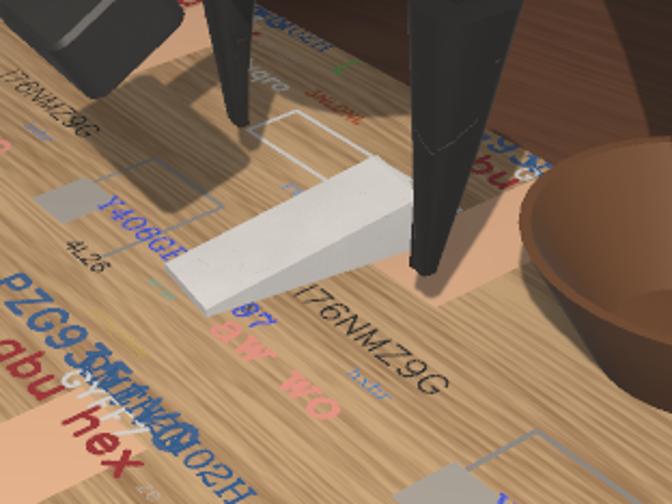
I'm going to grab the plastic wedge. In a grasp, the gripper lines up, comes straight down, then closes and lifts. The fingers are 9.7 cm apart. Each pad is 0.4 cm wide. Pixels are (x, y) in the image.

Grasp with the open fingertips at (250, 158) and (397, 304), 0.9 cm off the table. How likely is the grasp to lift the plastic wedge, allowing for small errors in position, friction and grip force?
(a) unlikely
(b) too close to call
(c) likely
c
